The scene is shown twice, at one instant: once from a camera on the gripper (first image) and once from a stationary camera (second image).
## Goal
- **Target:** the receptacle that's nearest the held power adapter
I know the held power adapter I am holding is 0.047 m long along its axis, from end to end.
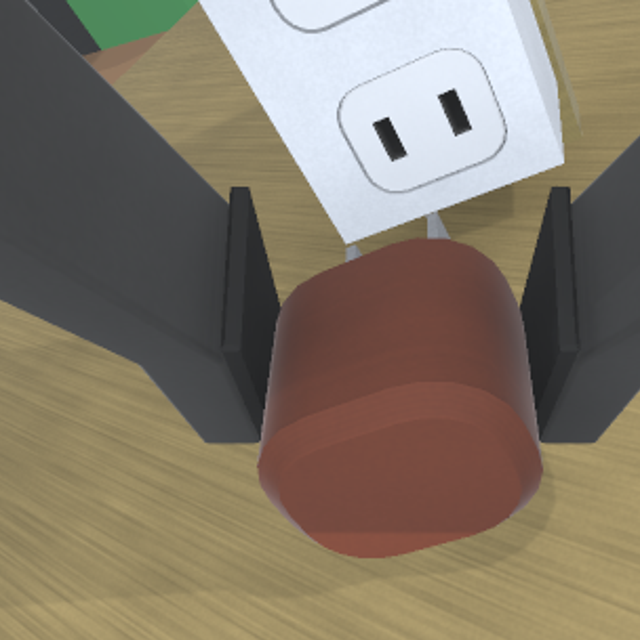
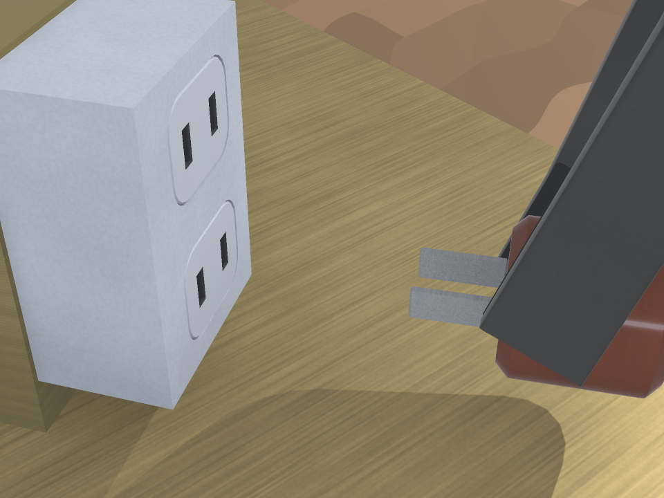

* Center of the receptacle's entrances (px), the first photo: [422, 126]
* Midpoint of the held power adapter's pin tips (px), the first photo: [400, 245]
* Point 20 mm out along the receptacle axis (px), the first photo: [416, 190]
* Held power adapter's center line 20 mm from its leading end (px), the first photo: [400, 336]
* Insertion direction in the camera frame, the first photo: [0.06, -0.79, 0.61]
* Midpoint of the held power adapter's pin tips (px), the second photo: [414, 281]
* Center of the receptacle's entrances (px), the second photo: [213, 269]
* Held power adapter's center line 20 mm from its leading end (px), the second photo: [519, 295]
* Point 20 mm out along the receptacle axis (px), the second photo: [306, 285]
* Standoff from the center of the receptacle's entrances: 41.8 mm
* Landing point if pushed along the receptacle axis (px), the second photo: [212, 246]
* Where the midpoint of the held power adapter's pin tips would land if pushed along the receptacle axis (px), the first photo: [414, 98]
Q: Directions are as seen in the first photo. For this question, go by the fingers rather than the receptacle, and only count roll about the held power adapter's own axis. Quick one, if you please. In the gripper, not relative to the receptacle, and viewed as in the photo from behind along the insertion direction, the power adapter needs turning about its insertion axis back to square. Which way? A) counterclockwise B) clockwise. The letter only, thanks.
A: B
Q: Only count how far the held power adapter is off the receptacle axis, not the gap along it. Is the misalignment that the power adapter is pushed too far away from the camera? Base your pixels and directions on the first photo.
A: No
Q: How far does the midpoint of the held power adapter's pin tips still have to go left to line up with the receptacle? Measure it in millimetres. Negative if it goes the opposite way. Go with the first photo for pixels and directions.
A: -1.8
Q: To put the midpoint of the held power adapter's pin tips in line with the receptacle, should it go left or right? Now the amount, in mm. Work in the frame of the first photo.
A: Right, 1.8 mm
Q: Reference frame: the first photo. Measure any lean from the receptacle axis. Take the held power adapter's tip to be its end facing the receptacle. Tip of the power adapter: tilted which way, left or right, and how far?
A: 3° to the left
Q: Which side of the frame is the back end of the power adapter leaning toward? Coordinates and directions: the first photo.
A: Right
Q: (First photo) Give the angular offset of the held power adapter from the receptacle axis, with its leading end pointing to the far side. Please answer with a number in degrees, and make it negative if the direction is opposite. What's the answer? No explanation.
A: 2
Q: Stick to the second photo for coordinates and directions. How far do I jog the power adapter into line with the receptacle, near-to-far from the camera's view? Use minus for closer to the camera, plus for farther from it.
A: +2.5 mm
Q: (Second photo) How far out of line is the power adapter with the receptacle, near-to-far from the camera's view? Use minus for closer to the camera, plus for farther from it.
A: -2.5 mm
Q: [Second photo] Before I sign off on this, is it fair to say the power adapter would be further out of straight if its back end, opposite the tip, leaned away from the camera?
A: Yes
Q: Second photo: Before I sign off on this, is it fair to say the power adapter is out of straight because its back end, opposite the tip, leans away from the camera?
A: Yes
